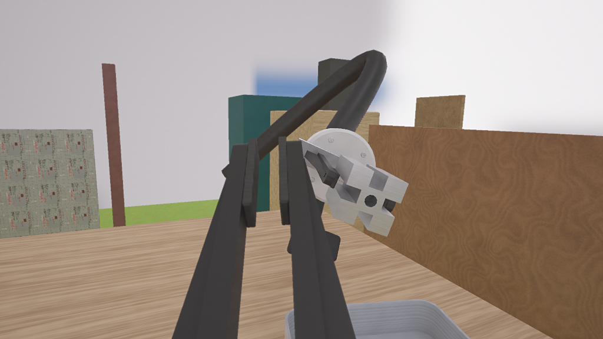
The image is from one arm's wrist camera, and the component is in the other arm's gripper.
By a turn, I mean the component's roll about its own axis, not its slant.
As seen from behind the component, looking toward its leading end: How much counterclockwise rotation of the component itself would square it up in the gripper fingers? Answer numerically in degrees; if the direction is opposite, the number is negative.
5

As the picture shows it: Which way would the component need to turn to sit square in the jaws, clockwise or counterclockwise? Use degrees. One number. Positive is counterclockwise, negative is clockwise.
-5

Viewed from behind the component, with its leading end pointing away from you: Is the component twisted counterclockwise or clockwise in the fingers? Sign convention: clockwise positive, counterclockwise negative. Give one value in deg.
5

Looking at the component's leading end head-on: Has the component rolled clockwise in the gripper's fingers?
No
